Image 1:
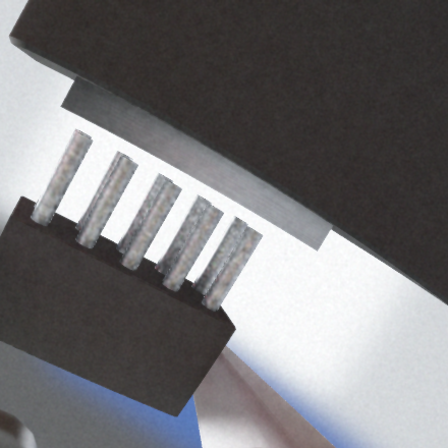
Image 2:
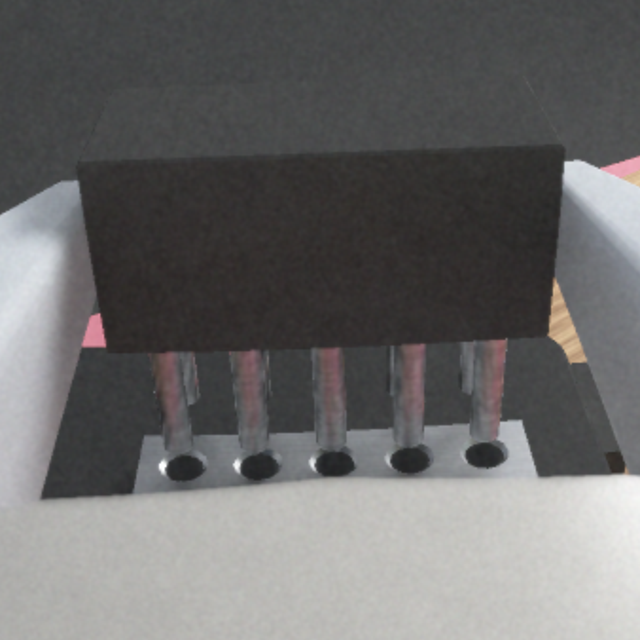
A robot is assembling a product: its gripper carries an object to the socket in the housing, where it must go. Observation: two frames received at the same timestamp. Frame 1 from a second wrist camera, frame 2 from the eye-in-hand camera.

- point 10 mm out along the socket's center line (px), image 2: [332, 412]
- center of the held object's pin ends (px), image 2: [330, 416]
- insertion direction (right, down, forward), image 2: [0.02, 0.91, 0.41]
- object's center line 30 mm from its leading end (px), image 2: [320, 163]
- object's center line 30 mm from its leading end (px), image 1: [85, 329]
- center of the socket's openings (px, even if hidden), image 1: [187, 171]

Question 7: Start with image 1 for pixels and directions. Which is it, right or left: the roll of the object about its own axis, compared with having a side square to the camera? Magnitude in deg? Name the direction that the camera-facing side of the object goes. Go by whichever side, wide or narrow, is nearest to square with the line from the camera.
right, 13.0°

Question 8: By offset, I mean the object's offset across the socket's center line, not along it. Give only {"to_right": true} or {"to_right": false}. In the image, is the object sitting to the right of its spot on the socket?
{"to_right": false}

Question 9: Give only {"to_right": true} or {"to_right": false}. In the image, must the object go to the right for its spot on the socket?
{"to_right": true}
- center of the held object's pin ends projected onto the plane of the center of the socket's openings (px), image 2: [331, 436]

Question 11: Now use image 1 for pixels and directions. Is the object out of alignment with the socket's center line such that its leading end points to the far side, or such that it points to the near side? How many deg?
far side, 1.0°

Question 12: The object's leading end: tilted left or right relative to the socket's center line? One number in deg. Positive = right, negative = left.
0.0
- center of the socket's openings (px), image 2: [335, 486]

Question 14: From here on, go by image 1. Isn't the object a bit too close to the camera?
No

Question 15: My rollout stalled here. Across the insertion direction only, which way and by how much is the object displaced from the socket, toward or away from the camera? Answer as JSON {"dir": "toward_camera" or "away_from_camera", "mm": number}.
{"dir": "away_from_camera", "mm": 7.9}
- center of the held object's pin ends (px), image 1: [169, 180]
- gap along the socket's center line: 2.9 mm

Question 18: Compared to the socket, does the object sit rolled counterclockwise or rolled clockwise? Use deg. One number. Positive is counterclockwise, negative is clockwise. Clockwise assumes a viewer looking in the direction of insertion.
0.0
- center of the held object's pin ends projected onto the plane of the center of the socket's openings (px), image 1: [178, 165]
